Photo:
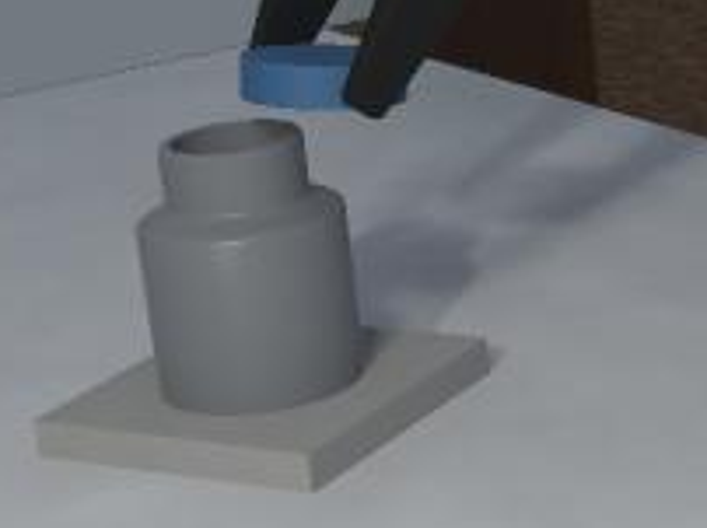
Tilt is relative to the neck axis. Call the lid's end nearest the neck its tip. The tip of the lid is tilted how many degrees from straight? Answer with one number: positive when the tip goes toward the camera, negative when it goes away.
+4°
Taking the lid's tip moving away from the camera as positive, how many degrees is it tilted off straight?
-4°
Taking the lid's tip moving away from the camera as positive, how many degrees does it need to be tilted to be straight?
4°
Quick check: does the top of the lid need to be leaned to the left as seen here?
Yes.
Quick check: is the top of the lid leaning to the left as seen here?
No.
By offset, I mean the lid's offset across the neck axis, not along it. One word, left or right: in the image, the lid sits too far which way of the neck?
right
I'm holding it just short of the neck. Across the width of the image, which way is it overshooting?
To the right.
